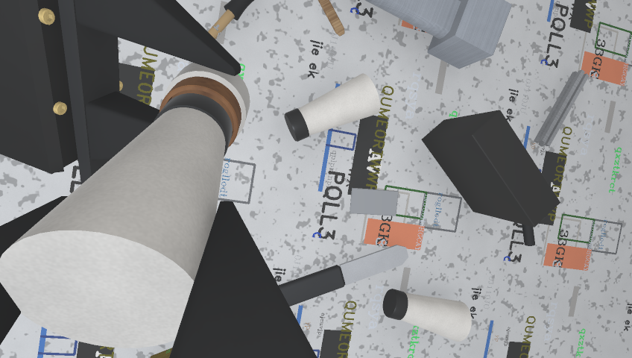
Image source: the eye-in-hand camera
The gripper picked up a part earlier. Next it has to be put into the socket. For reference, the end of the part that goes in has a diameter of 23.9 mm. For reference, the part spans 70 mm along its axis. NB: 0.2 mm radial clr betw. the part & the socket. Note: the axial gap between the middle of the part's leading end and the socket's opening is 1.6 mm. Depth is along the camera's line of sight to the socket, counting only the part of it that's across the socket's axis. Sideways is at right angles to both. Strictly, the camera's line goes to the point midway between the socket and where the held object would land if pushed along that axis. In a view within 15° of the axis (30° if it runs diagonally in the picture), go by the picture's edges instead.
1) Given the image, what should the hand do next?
It's lined up and straight, so push it straight in.
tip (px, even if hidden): (198, 124)
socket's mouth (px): (199, 122)
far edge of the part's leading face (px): (185, 148)
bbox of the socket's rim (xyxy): [163, 89, 234, 152]
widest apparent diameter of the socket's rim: 73 px
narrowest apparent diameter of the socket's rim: 59 px
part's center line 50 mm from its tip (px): (146, 223)
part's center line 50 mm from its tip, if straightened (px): (145, 223)
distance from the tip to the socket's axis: 0.0 mm
